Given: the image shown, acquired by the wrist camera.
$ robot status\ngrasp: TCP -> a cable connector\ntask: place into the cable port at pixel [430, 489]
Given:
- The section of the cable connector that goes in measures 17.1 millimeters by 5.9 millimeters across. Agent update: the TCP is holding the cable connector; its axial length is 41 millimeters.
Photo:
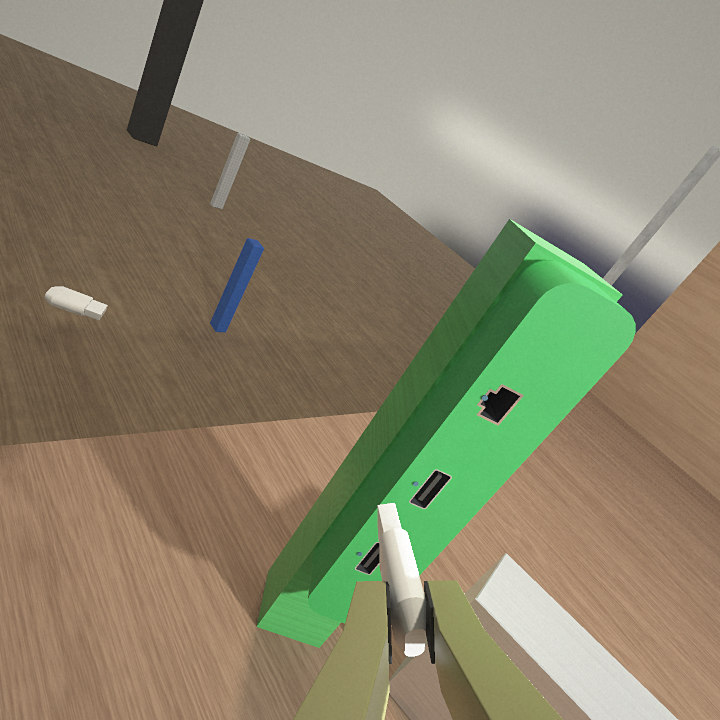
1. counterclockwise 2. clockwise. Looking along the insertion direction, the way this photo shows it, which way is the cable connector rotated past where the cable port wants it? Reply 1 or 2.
1
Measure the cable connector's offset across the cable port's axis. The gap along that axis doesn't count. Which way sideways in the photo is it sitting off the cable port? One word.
left
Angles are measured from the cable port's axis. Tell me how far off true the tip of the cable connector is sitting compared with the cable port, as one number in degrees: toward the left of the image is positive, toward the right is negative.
9°
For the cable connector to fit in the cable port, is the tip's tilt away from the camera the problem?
No
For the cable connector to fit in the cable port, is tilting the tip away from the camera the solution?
Yes
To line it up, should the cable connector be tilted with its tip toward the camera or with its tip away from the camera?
Tilt it 6° with its tip away from the camera.
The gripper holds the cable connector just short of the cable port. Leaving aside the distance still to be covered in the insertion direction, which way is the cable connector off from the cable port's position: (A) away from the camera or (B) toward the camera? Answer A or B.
B
